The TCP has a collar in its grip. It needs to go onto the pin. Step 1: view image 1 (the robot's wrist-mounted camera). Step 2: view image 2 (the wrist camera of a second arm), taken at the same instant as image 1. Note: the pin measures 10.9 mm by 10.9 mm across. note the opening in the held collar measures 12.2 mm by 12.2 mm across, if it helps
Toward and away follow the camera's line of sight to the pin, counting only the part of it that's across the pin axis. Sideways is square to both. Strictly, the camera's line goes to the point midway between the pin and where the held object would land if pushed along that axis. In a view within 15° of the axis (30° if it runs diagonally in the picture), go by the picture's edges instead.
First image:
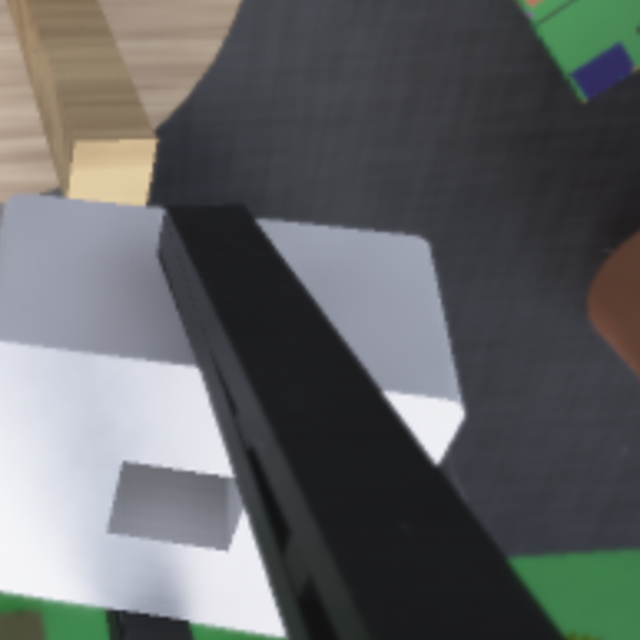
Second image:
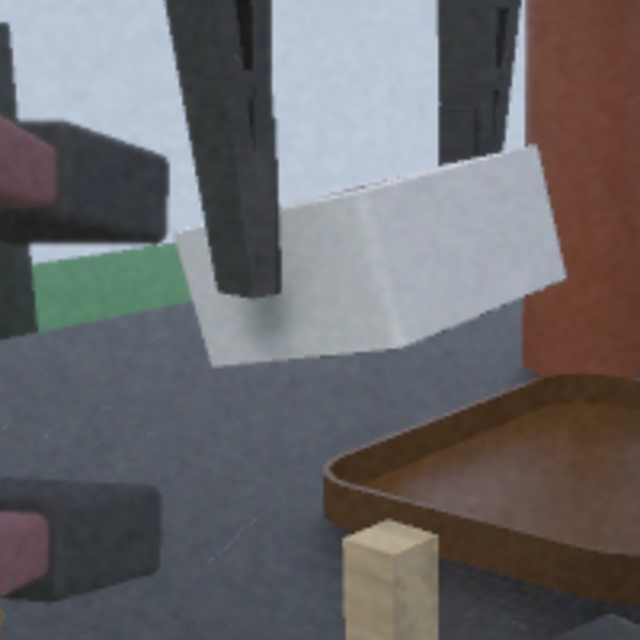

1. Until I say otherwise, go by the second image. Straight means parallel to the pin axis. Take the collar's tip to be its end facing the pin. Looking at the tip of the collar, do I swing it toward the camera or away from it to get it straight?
Away
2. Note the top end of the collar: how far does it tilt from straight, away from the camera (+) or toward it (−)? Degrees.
4°
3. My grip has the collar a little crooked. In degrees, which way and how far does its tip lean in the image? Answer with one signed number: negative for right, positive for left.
-14°
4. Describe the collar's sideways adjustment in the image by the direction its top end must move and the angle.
Right, 14°
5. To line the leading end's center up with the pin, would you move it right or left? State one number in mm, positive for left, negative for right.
0
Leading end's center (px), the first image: [178, 352]
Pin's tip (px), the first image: [110, 175]
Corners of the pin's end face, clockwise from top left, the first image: [74, 141], [157, 139], [145, 207], [66, 209]
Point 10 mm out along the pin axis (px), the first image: [126, 217]
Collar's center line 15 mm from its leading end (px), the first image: [177, 459]
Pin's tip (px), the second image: [390, 537]
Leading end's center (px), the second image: [391, 322]
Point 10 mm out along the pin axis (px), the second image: [389, 479]
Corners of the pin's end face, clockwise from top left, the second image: [342, 538], [388, 519], [437, 535], [393, 555]
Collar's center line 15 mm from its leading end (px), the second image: [367, 227]
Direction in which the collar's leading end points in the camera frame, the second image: [0.23, 0.95, 0.22]
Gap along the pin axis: 36 mm
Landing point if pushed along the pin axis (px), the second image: [393, 537]
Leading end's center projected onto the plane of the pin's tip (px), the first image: [115, 174]
